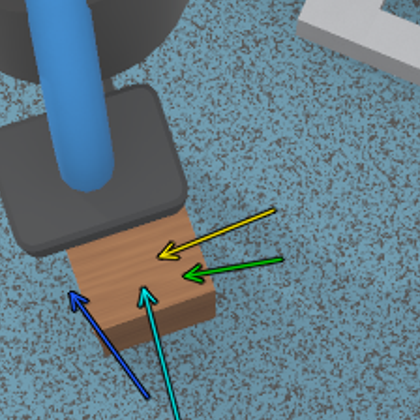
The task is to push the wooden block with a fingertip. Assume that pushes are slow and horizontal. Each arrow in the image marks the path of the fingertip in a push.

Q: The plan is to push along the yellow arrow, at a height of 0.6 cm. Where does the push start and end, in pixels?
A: From (274, 210) to (160, 256)

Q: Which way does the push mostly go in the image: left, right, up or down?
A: left

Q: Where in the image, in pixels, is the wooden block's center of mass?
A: (139, 272)

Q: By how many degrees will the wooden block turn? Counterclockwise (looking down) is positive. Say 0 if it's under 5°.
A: 6
